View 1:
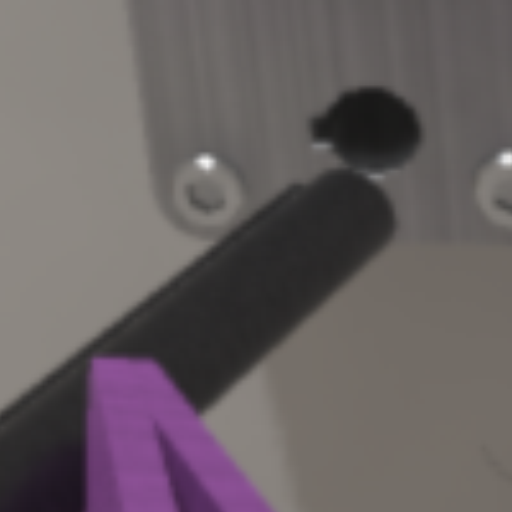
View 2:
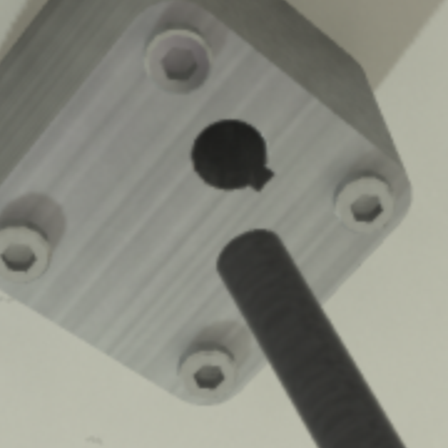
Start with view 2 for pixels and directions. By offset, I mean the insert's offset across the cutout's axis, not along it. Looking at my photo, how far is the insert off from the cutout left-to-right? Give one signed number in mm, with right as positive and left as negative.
-1 mm

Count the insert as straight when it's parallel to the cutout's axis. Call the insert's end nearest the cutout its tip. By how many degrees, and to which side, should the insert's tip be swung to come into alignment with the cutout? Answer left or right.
12 degrees, right

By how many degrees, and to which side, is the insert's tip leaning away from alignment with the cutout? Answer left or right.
12 degrees, left

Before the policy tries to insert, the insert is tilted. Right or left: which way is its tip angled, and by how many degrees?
Left, 12 degrees

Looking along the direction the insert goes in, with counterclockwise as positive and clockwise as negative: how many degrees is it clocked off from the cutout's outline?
-11°

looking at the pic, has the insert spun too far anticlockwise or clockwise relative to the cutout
clockwise

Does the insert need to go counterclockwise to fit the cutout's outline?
Yes

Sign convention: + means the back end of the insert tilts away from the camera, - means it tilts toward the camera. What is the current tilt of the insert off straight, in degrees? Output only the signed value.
+17
